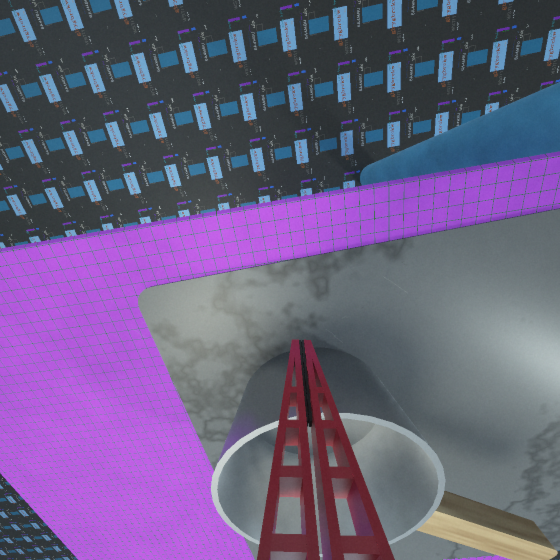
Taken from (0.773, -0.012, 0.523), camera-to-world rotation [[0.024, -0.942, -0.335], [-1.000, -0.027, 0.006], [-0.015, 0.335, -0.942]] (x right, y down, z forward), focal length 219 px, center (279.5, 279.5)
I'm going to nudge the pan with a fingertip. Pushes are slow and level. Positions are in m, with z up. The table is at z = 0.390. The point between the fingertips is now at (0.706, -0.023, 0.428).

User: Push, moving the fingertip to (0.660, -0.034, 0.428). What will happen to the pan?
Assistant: It slides along with almost no turn.

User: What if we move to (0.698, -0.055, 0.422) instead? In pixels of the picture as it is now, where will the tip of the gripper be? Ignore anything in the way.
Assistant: (358, 350)

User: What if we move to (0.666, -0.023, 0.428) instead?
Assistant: (297, 401)
